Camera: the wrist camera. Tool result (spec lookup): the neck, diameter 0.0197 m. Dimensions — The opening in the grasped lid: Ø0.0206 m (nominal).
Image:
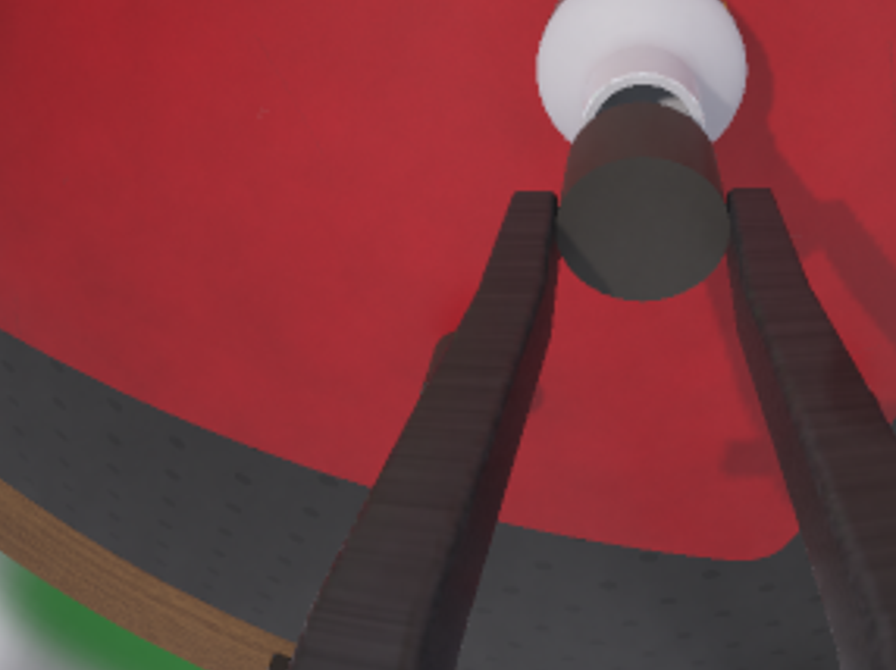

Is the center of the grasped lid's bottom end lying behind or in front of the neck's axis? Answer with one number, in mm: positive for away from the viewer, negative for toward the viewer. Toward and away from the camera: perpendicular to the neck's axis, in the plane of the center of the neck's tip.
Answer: +5.2
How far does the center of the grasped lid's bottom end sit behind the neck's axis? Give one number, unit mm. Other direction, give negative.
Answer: +5.2
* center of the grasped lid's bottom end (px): [641, 170]
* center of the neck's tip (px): [643, 131]
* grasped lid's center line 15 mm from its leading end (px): [642, 222]
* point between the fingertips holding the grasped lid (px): [642, 218]
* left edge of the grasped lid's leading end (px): [566, 171]
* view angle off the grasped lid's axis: 29 degrees
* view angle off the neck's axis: 26 degrees
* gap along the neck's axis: 3.1 mm
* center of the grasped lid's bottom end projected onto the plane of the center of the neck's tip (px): [641, 160]
